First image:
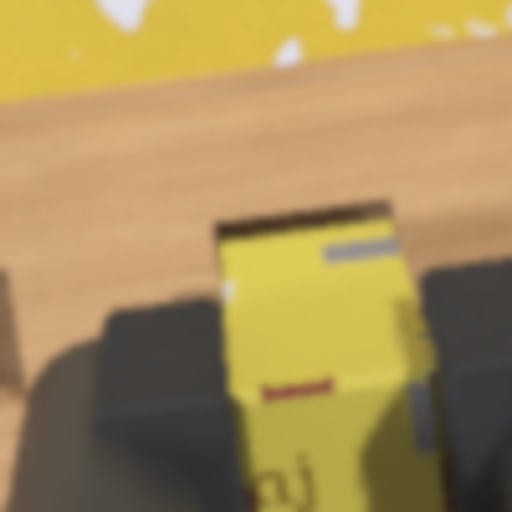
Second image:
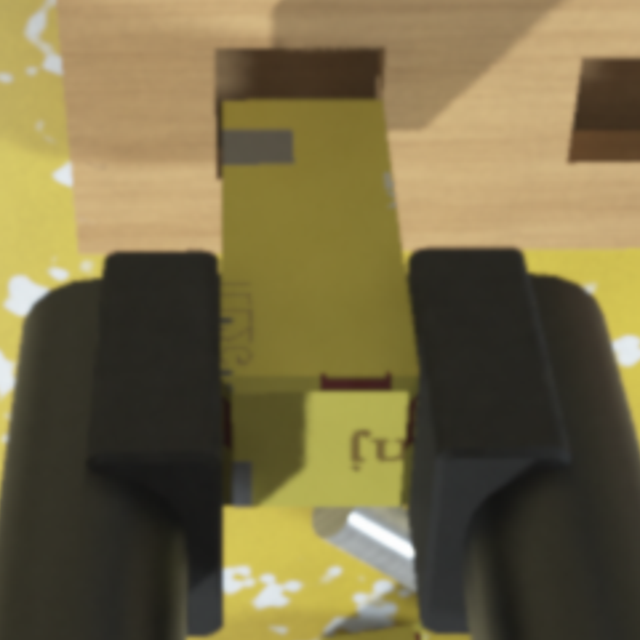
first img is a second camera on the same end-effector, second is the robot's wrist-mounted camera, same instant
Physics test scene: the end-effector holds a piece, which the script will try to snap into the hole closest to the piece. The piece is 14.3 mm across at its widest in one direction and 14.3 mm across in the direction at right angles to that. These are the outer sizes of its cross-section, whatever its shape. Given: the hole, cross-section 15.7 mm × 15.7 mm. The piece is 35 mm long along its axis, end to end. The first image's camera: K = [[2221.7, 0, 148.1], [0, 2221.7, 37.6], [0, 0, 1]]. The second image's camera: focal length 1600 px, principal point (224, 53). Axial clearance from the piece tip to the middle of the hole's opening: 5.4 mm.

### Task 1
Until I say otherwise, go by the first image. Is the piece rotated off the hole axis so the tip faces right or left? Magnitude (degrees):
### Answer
0°
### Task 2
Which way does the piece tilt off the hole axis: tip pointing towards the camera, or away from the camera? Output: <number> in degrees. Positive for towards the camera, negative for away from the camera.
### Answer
0
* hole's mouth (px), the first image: (313, 295)
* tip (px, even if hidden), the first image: (315, 309)
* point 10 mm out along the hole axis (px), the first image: (319, 335)
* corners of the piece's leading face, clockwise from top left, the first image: (230, 248), (380, 228), (398, 369), (251, 389)
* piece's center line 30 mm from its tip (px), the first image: (342, 450)
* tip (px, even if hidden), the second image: (301, 156)
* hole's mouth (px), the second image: (298, 115)
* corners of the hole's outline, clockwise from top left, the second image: (214, 48), (385, 46), (378, 178), (216, 179)
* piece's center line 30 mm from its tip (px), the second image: (315, 404)
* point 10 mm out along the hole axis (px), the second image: (303, 184)
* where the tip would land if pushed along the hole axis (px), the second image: (298, 120)
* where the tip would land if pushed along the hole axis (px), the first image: (311, 288)
